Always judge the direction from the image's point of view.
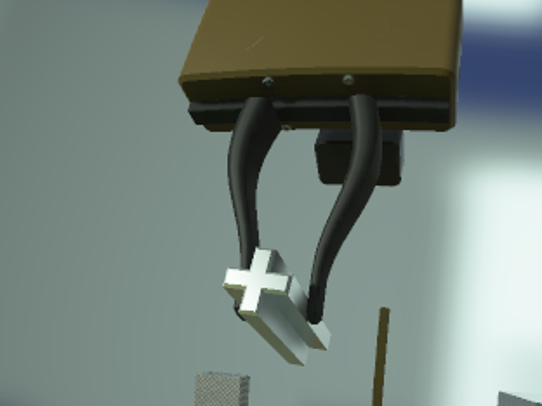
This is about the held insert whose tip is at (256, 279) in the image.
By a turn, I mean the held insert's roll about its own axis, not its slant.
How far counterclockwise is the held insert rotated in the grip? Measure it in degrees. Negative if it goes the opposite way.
-6
